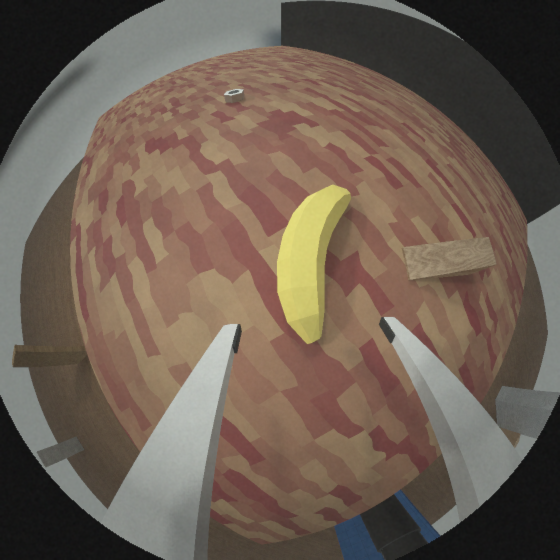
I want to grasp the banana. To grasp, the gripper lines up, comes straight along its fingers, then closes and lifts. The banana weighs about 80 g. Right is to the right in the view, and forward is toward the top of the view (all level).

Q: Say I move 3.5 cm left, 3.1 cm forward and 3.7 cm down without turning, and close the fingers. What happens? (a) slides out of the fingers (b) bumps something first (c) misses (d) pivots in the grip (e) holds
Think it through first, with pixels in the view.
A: Open fingertips: [205, 279] and [301, 277]
Their height above the table: 2.1 cm
Way in: a finger hits the banana at [303, 288].
Answer: b

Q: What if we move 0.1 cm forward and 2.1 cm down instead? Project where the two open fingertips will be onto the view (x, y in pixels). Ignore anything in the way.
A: [249, 325] and [362, 320]

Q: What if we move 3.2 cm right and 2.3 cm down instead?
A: [305, 326] and [402, 317]
